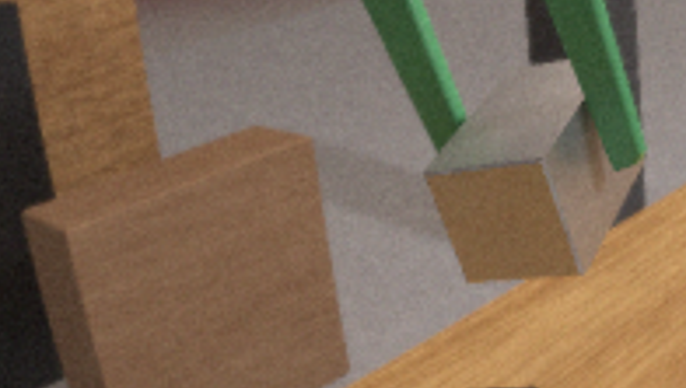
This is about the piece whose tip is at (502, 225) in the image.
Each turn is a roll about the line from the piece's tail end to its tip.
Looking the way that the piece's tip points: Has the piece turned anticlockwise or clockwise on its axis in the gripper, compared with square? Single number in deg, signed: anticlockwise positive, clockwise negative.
12
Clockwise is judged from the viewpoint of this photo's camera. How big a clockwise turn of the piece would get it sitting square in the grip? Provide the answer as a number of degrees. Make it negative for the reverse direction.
-12
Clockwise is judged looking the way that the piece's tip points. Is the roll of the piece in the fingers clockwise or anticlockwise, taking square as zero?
anticlockwise
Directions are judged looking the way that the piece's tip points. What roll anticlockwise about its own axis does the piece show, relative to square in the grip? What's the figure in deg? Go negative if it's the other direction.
12
